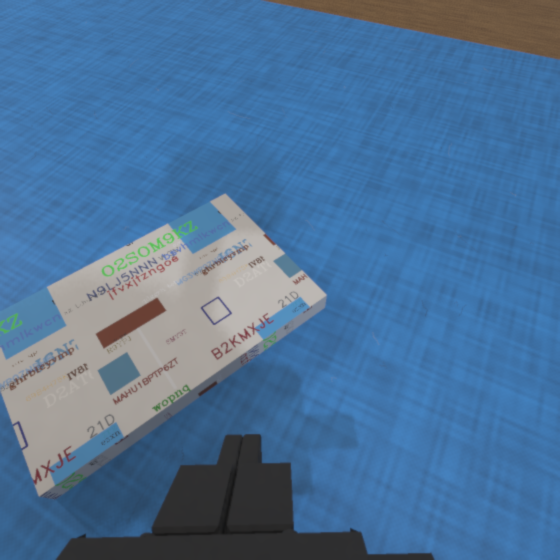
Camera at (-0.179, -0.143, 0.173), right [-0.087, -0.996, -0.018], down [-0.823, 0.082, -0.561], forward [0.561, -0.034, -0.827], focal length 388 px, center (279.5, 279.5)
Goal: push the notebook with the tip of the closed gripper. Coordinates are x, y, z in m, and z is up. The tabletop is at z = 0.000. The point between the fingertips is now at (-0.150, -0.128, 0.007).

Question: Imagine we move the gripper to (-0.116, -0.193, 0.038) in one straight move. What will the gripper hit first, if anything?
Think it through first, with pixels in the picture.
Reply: Path of the gripper's tip: (244, 458) to (402, 332)
Height above the table: 0.007 m to 0.038 m
Nothing is in the way.
Answer: Nothing
